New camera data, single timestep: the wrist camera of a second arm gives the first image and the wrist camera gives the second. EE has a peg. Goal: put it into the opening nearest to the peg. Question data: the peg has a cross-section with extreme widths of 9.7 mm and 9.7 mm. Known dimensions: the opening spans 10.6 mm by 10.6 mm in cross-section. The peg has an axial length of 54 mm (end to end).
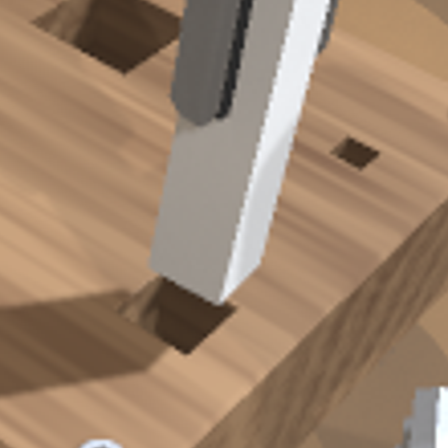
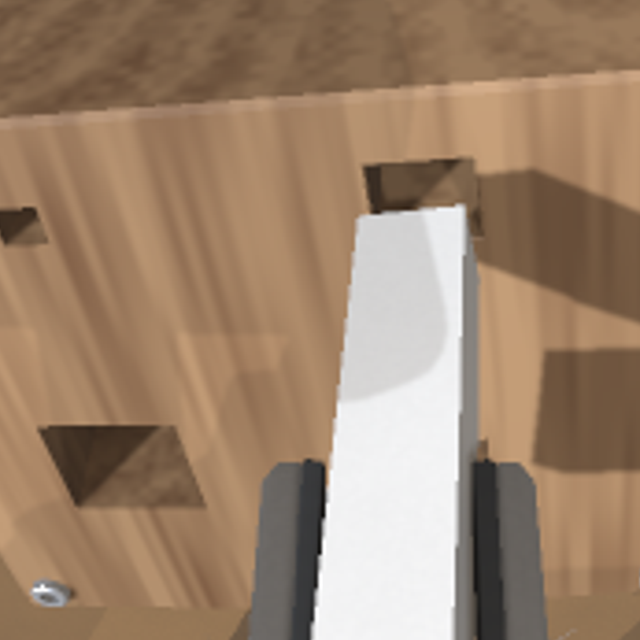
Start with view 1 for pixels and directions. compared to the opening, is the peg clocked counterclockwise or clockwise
counterclockwise

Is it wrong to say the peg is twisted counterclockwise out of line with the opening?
No

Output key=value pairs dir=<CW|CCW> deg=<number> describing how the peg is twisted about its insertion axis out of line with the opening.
dir=CCW deg=4

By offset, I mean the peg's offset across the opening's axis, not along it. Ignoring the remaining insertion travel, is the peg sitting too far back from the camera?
No.

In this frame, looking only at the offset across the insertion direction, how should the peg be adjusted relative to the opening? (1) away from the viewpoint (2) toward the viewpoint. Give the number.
1

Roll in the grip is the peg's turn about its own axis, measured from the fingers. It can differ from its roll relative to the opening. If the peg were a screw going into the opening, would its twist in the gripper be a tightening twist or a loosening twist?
It would be a loosening twist of 11 degrees.

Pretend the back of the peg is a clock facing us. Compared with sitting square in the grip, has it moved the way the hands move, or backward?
It has moved backward, 11°.

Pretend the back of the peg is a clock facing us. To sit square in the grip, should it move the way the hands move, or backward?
It should move the way the hands move, 11°.

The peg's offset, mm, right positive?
2.2 mm

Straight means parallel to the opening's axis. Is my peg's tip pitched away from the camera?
No.

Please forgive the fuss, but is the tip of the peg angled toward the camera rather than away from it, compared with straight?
Yes
